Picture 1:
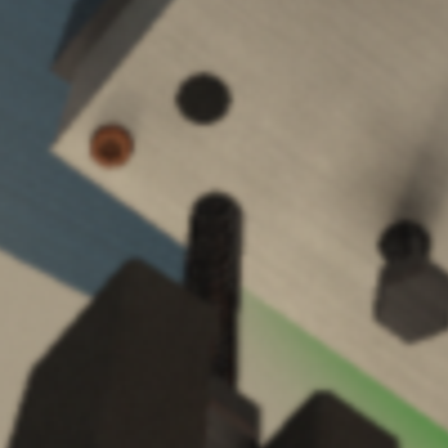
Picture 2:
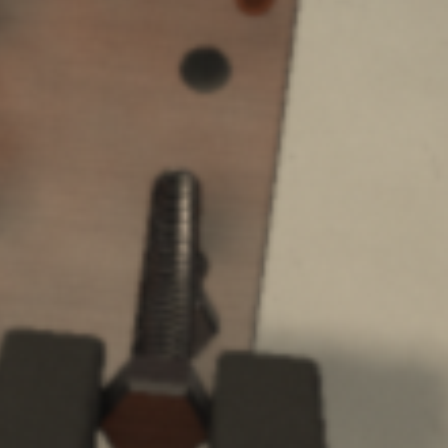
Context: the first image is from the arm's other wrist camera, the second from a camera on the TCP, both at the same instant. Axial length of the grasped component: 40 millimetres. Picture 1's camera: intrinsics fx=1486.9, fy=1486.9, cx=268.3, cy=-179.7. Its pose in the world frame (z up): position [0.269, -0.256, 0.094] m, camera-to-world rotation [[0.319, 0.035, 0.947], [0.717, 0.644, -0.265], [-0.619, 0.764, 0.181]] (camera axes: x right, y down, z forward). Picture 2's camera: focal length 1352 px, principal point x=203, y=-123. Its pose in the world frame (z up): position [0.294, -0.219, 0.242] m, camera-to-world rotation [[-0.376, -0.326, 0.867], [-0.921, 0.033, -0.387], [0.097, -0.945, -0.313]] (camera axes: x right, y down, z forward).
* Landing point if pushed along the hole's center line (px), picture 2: x=187, y=76
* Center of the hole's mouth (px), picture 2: x=205, y=70
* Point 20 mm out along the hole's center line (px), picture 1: x=196, y=172
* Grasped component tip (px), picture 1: x=216, y=214
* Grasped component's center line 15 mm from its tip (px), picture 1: x=211, y=290
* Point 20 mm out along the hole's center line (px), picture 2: x=200, y=142
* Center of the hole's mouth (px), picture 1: x=203, y=99
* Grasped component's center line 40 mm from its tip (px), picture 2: x=153, y=428
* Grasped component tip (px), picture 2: x=177, y=188
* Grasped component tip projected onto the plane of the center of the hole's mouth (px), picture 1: x=224, y=102

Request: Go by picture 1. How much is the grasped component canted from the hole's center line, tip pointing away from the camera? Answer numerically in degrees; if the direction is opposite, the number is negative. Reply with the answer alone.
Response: 0.0

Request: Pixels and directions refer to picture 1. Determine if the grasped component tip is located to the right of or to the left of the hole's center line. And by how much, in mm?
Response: Right, 3 mm

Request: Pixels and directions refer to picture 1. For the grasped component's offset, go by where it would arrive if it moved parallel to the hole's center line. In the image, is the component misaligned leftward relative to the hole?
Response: No
